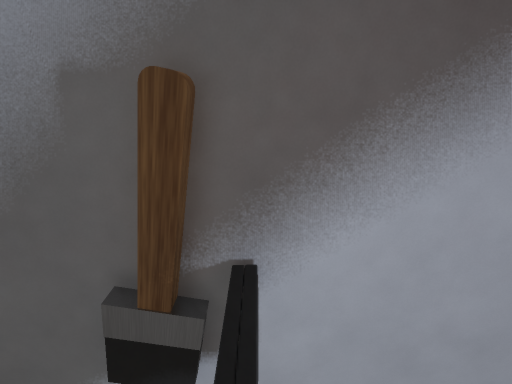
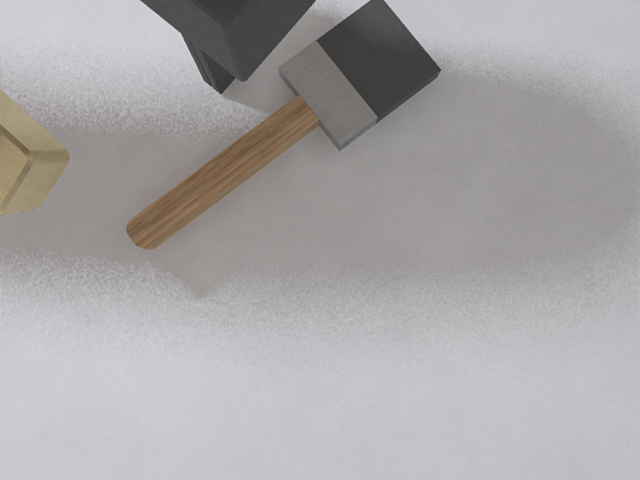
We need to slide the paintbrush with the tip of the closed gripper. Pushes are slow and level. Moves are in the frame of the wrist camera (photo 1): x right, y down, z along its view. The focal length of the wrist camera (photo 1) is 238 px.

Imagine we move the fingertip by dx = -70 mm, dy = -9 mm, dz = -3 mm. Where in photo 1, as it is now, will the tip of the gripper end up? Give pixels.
(115, 265)

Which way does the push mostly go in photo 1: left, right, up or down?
left

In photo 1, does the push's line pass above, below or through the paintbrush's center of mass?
Above it

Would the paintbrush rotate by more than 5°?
Yes

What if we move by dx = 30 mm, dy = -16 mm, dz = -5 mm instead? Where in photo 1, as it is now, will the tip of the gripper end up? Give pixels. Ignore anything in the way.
(301, 252)

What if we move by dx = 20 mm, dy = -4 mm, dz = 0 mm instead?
(281, 272)

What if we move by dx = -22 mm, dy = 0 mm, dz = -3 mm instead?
(205, 281)
